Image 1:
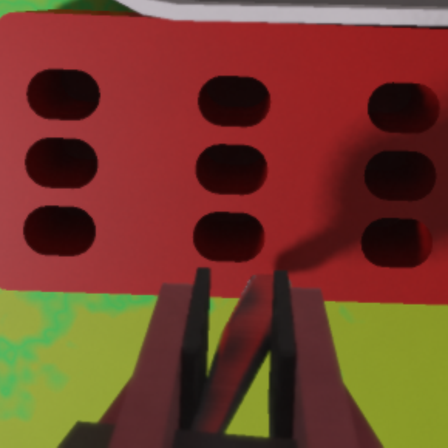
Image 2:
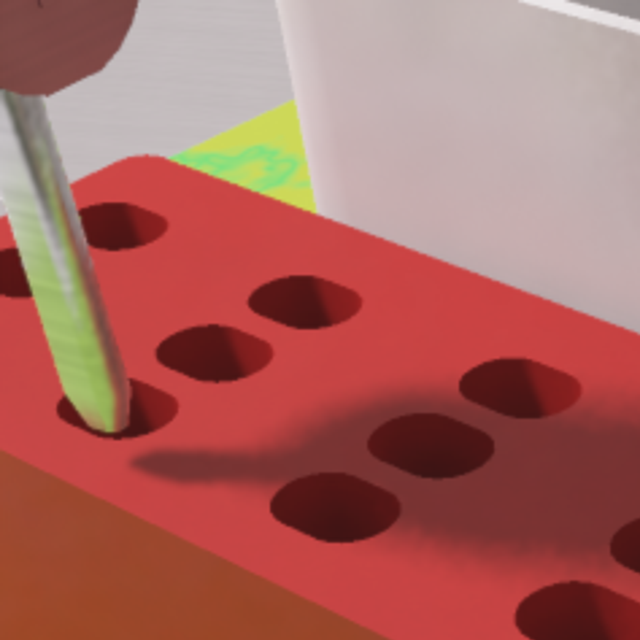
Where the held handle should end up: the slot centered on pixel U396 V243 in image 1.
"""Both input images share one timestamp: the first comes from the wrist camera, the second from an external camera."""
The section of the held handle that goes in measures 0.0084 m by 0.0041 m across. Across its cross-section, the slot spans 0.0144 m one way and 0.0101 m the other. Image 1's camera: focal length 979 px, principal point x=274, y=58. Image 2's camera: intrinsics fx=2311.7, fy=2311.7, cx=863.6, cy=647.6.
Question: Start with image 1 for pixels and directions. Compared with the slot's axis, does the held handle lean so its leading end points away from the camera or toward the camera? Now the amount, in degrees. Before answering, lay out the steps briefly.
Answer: Leading end at x=272, y=280
50 mm back along its center line: x=235, y=365
If it were straight, that would be at x=278, y=381
The difference has a component of 27.2 px toward the camera
At about 6.81 px/mm, that's 27.2 / 6.81 = 4.0 mm
Its tail end leans asin(4.0 / 50) = 5° that way, so its leading end points away from the camera
So: 5 degrees away

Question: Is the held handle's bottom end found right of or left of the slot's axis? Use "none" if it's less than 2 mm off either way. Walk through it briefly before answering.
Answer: Leading end at x=272, y=280, slot at x=396, y=243
Gap along the axis ≈ 4.8 mm
Pushed straight in, it lands at x=271, y=273
Its miss has a component of 128.7 px left
Scale that way ≈ 5.02 px/mm
Offset = 128.7 / 5.02 = 25.6 mm
So: Left

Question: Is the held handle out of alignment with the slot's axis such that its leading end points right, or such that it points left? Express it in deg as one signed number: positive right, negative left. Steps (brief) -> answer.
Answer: Leading end at x=272, y=280
50 mm back along its center line: x=235, y=365
If it were straight, that would be at x=278, y=381
The difference has a component of 36.4 px left
At about 6.97 px/mm, that's 36.4 / 6.97 = 5.2 mm
Its tail end leans asin(5.2 / 50) = 6° that way, so its leading end points right
So: 6
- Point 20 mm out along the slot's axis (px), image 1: x=413, y=271
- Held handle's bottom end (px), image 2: x=108, y=424
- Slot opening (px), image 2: x=335, y=506
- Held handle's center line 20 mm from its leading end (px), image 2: x=51, y=240
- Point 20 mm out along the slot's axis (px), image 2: x=299, y=333
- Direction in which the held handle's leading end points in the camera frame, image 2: [0.11, 0.84, 0.53]
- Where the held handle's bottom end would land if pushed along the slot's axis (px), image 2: x=118, y=463
